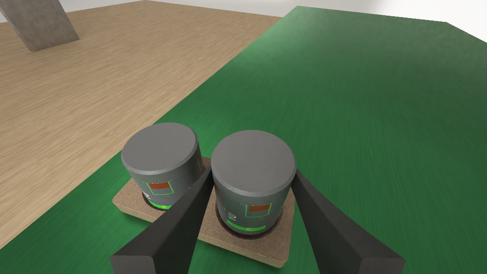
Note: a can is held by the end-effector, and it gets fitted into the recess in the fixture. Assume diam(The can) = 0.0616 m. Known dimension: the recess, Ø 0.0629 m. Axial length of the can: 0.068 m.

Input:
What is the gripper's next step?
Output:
It's lined up and straight, so slide it straight in.
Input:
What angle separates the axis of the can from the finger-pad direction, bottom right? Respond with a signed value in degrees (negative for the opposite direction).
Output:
-3
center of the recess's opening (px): [249, 203]
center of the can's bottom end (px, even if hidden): [249, 201]
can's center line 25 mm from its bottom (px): [250, 188]
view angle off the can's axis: 27°
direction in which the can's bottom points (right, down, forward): [-0.04, 0.72, 0.70]
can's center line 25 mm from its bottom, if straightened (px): [250, 188]
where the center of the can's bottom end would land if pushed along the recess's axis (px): [249, 203]
